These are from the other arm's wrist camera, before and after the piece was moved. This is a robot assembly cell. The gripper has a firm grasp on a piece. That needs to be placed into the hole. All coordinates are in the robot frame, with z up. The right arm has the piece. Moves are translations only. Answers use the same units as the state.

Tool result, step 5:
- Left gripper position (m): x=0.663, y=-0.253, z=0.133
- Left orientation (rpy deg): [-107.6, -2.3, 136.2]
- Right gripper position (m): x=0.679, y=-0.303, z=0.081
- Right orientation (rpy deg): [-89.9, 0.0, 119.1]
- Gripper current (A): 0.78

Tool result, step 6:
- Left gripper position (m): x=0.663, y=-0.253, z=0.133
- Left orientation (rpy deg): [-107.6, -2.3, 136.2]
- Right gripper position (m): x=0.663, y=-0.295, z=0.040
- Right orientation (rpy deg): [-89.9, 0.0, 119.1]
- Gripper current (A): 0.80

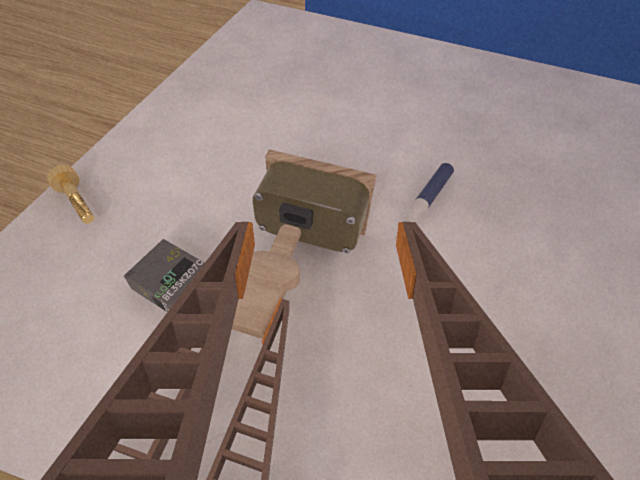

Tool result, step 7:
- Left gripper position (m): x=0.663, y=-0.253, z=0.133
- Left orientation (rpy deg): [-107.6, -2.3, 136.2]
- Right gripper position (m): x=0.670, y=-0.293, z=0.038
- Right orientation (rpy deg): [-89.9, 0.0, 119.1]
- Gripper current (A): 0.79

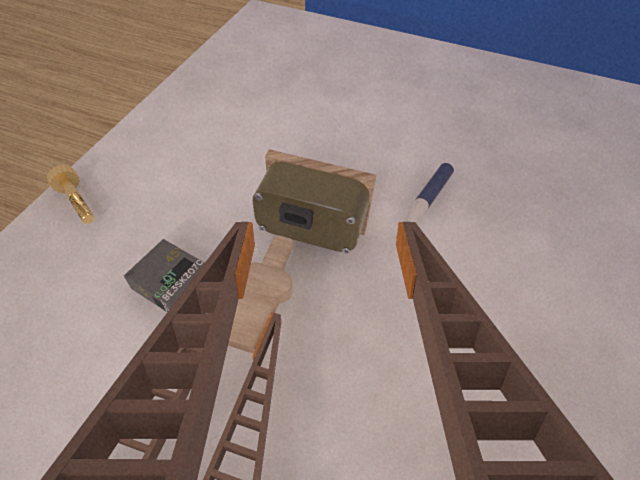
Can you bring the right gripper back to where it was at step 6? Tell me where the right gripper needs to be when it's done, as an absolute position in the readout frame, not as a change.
x=0.663, y=-0.295, z=0.040
